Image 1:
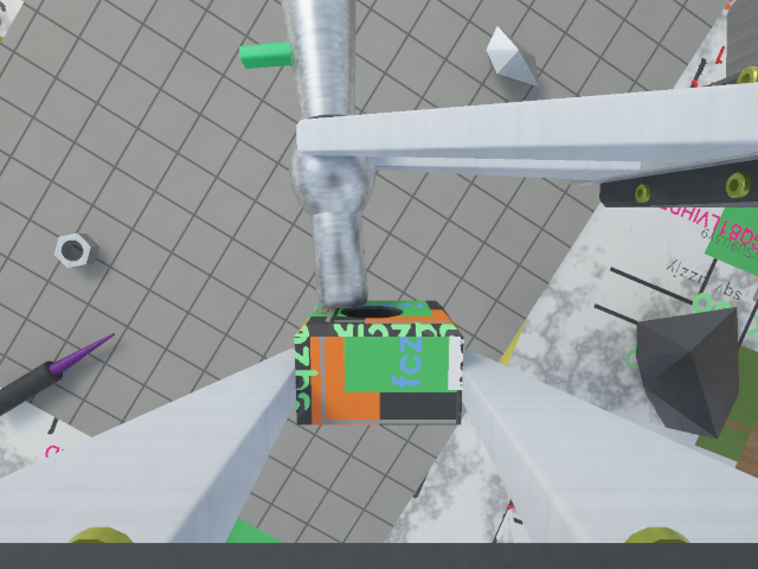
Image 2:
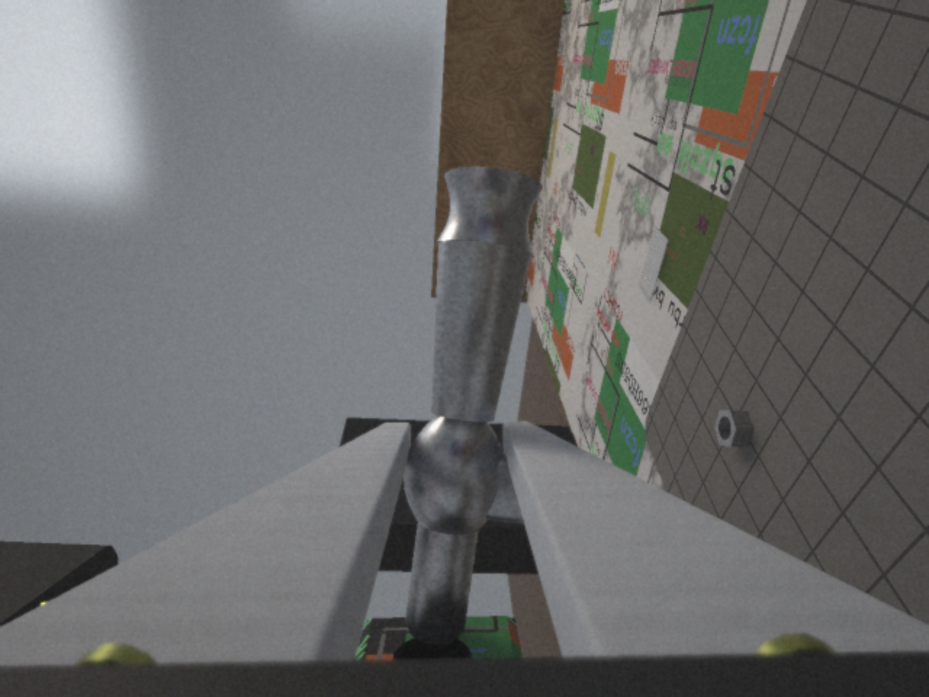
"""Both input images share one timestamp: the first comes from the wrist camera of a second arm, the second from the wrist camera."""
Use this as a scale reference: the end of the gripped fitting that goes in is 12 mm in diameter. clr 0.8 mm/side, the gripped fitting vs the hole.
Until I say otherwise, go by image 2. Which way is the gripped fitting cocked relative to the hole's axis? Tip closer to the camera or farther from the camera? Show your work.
If it were straight, the gripped fitting would be seen about 58° from end-on
It's seen about 63° from end-on
Its tail end leans 63 - 58 = 5° farther from the camera, so its tip points closer to the camera
So: closer
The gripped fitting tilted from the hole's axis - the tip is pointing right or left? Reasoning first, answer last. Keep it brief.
Tip at [434, 630]
50 mm back along its center line: [467, 380]
If it were straight, that would be at [431, 380]
The difference has a component of 37.1 px right
At about 5.19 px/mm, that's 37.1 / 5.19 = 7.1 mm
Its tail end leans asin(7.1 / 50) = 8° that way, so its tip points left
So: left
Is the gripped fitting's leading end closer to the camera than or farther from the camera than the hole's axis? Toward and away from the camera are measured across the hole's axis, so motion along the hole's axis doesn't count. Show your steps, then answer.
Image 2: tip at [434, 630], hole at [432, 658]
Image 1: tip at [343, 306], hole at [372, 311]
Let g be the gap along the axis, d the offset away from image 2's camera, and s the offset to the right in image 2
s ≈ 0.4 mm
In image 2 it looks 4.7 mm out along the axis: 0.83 g + 0.56 d = 4.7
In image 1 it looks -6.7 mm across the axis (right is positive): -1.0 d - 0.03 s = -6.7
Solving: g = 1.2 mm, d = 6.7 mm
So: farther
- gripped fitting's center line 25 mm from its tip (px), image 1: [334, 200]
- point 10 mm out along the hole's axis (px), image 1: [371, 269]
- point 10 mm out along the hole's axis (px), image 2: [431, 607]
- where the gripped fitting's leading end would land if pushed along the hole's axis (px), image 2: [434, 636]
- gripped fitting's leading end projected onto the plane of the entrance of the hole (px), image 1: [343, 311]
